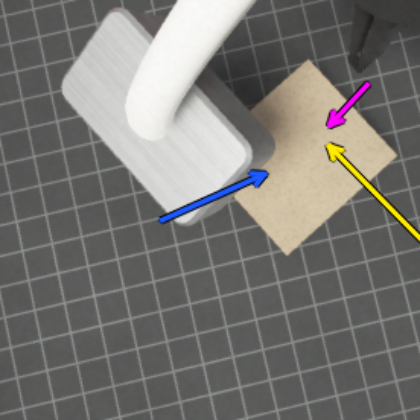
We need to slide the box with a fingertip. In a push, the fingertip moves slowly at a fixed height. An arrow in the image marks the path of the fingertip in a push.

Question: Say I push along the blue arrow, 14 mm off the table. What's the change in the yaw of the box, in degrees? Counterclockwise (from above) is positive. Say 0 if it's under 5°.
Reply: 0
